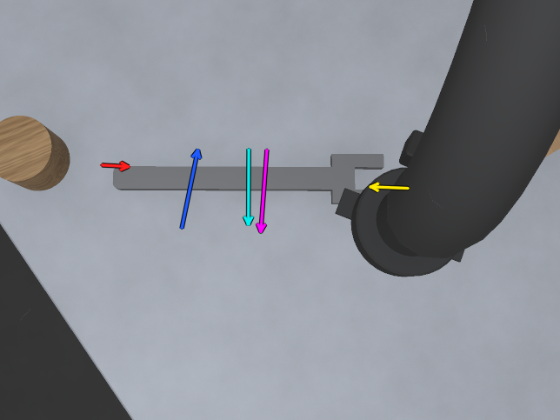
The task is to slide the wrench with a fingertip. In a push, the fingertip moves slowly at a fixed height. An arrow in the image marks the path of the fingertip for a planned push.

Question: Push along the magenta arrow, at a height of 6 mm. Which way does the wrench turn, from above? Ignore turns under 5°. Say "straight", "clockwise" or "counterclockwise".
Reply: clockwise
